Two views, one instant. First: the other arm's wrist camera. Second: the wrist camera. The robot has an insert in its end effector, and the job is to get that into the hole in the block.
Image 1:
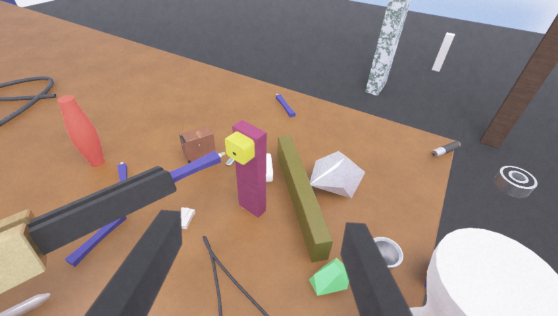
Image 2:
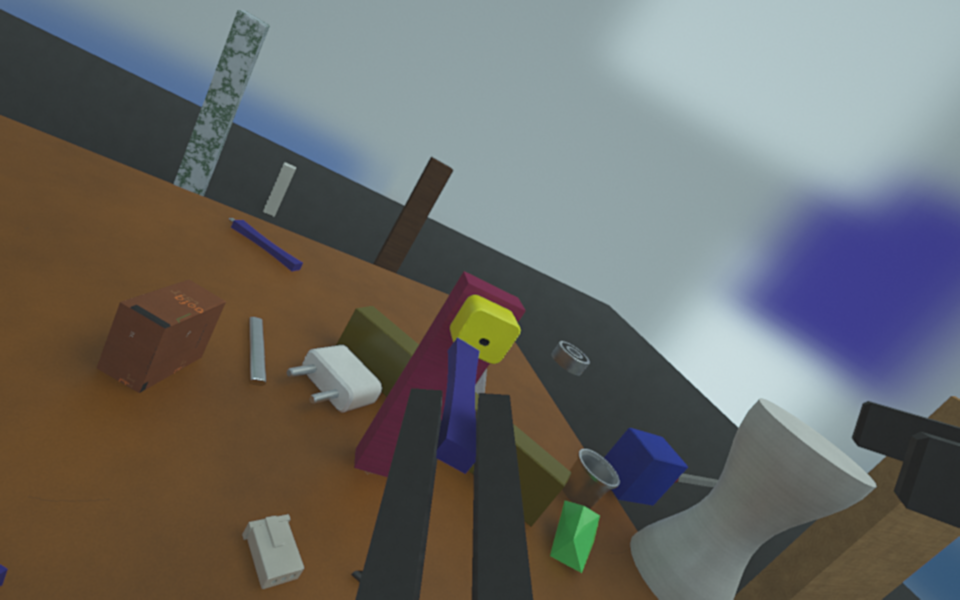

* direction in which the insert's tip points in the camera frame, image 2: [0.00, -0.34, 0.94]
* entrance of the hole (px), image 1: (234, 153)
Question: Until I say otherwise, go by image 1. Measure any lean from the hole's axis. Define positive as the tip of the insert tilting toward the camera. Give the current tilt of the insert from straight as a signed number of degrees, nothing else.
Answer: 8
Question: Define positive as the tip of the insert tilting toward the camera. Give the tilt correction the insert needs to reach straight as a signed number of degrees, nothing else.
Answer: -8
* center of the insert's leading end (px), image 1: (224, 153)
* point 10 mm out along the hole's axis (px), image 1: (225, 160)
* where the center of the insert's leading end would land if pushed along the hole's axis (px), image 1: (227, 151)
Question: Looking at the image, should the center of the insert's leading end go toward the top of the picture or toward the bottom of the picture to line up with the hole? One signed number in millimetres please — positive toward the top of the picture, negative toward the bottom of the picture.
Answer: -5
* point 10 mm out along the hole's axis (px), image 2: (489, 356)
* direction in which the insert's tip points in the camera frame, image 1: [0.78, -0.40, 0.49]
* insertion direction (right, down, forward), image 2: [-0.18, -0.44, 0.88]
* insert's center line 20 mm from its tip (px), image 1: (202, 163)
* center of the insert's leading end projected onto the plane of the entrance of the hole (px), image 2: (463, 338)
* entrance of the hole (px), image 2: (484, 342)
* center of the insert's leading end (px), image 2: (464, 342)
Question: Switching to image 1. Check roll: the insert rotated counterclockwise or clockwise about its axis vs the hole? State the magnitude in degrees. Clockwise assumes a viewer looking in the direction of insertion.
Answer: Can't tell exactly from this view: probably between 16° clockwise and 12° counterclockwise. I'd look again from closer, or from another side.
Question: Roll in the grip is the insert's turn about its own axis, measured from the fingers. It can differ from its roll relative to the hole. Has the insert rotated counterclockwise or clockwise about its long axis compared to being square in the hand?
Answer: clockwise
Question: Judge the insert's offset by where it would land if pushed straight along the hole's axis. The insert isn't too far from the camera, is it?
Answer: Yes, it is.
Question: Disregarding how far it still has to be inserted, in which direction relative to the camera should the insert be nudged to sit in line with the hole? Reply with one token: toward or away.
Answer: toward
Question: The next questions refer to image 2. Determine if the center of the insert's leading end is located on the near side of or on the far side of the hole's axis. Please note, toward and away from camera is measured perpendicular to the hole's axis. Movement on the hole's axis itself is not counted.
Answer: near side
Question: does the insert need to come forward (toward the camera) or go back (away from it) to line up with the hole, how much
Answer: back, 4 mm
